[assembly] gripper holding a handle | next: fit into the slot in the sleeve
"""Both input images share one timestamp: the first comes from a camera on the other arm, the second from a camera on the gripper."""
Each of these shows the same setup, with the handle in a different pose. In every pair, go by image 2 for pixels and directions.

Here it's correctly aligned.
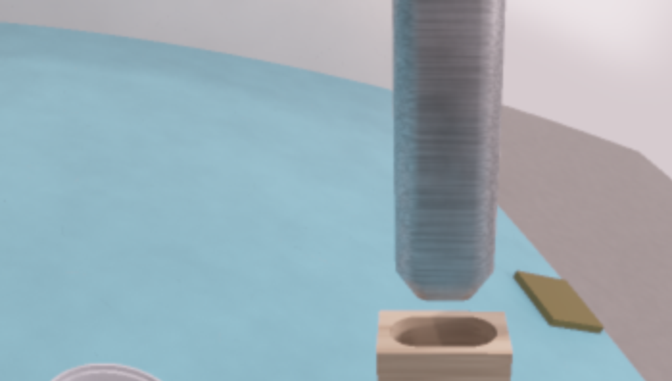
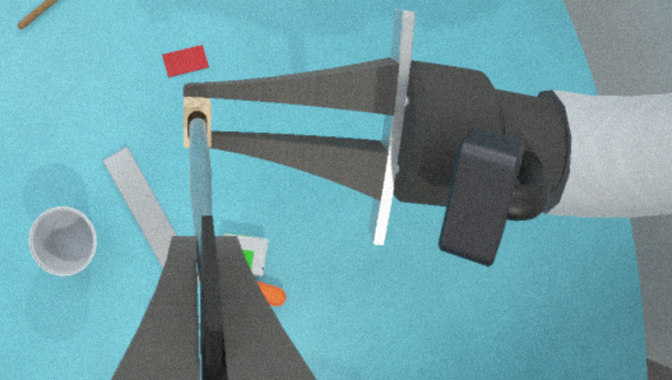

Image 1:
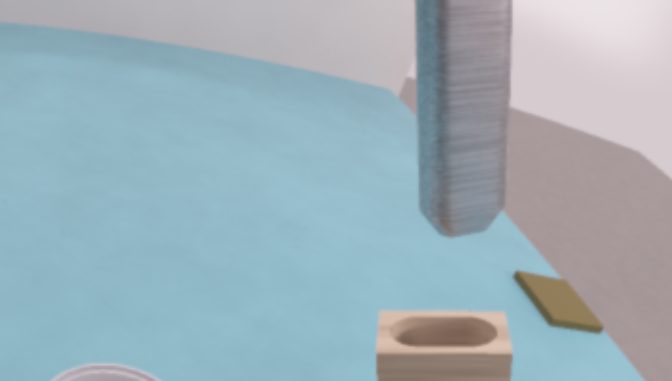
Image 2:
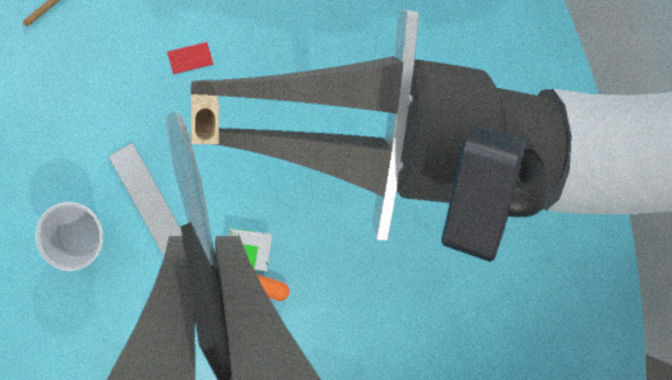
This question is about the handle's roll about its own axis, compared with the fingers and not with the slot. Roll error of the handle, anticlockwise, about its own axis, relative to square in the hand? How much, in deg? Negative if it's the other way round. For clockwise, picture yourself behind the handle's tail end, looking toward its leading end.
22
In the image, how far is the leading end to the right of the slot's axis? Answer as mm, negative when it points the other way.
-13.2
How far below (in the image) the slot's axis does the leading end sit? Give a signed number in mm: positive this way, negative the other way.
-3.1
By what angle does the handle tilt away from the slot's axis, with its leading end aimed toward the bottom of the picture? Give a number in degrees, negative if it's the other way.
-1
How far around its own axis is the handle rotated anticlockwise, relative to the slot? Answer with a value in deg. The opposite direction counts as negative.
22
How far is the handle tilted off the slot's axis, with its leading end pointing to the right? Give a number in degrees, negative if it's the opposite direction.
-5
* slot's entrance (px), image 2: (205, 124)
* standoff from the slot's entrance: 10.8 mm

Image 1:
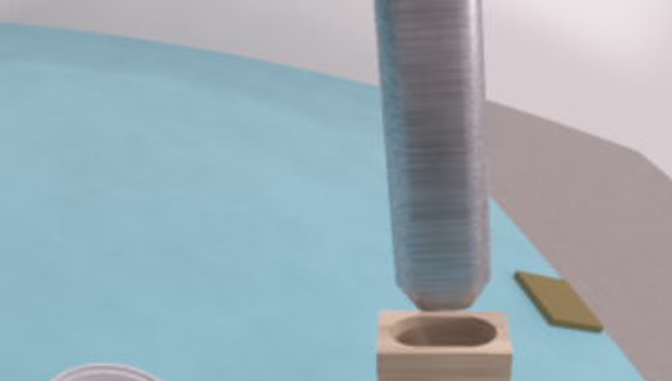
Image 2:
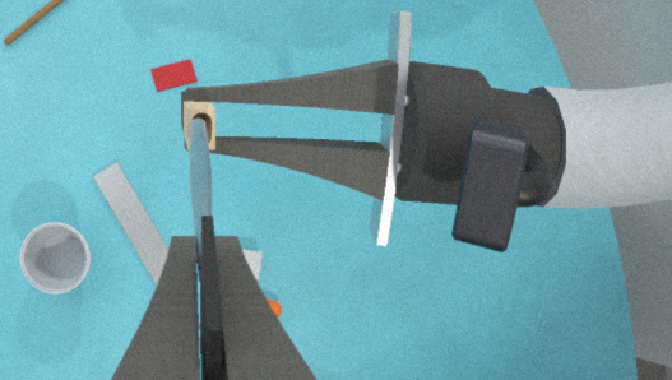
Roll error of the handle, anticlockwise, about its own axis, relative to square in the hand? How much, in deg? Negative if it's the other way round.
0
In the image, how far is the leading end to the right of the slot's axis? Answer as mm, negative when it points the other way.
-2.1
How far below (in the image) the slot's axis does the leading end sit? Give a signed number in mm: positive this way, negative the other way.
-0.1
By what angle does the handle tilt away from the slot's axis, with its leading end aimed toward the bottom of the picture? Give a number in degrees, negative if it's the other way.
-4
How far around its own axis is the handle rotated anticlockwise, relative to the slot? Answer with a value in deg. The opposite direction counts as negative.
0
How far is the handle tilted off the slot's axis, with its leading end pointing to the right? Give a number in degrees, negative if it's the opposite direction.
4
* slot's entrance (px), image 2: (201, 129)
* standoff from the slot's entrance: 3.2 mm

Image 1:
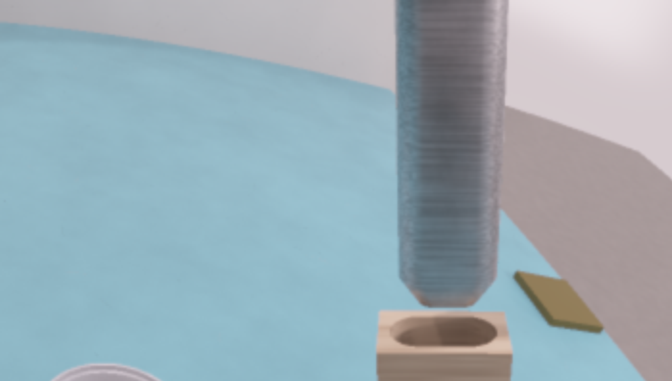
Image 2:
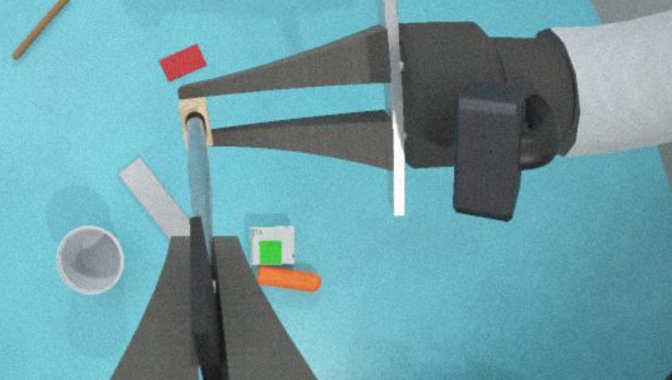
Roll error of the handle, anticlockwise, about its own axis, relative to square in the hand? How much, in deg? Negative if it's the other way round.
10
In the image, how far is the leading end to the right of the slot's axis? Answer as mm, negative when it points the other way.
0.0
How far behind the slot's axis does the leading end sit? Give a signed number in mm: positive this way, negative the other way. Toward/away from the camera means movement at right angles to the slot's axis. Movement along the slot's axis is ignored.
-0.5
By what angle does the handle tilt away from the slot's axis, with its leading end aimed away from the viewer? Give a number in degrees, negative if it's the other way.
0
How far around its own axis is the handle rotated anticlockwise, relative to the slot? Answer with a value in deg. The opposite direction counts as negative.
0
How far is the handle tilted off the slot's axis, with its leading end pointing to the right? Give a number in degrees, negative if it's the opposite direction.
0
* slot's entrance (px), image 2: (196, 128)
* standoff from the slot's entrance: 5.0 mm
